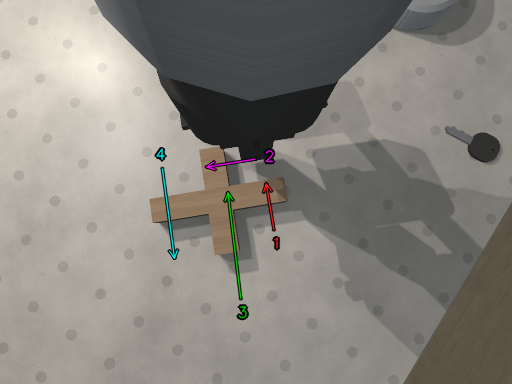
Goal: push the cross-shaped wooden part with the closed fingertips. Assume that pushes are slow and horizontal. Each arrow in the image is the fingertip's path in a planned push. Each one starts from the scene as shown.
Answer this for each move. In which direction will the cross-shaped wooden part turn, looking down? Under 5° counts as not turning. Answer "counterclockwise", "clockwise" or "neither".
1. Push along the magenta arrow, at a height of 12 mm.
counterclockwise
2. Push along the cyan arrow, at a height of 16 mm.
counterclockwise
